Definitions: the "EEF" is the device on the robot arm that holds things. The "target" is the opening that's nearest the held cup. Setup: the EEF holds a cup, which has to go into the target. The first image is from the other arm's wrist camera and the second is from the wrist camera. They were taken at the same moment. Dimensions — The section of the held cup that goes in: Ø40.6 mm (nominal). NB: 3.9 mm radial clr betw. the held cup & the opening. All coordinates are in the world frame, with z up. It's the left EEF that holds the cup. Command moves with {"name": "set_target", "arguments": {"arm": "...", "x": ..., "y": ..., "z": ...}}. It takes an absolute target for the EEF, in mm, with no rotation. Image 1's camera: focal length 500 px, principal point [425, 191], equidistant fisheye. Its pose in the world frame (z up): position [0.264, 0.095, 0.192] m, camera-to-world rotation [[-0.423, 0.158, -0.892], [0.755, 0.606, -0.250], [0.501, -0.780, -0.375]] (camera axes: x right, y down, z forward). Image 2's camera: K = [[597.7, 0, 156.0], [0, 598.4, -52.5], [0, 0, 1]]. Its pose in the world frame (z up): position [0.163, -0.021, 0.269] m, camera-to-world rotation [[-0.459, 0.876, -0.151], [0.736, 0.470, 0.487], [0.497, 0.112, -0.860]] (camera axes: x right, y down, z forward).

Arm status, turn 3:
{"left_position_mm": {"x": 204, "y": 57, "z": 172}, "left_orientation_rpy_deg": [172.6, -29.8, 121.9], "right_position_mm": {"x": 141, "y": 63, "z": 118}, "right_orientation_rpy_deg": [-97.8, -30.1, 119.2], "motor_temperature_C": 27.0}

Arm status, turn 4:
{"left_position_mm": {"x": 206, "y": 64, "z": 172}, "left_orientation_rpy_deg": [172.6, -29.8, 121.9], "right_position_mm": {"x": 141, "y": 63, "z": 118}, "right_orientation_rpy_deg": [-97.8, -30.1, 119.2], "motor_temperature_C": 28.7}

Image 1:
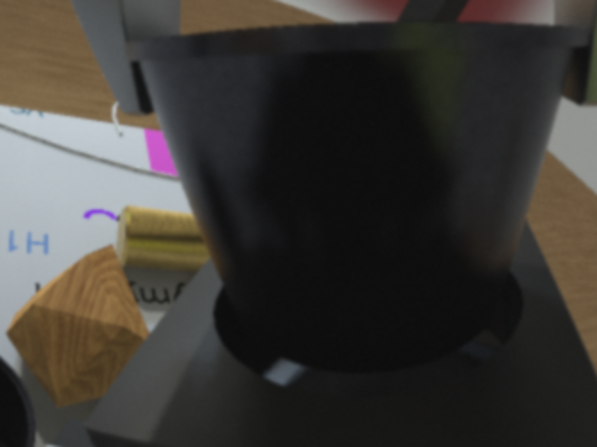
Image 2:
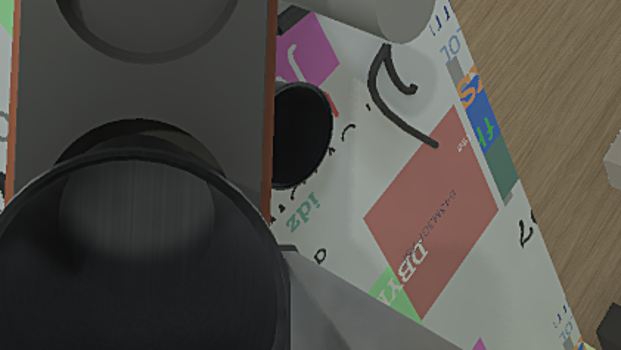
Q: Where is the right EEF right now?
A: {"x": 141, "y": 63, "z": 118}
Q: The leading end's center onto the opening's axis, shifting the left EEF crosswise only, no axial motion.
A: {"name": "set_target", "arguments": {"arm": "left", "x": 206, "y": 64, "z": 172}}
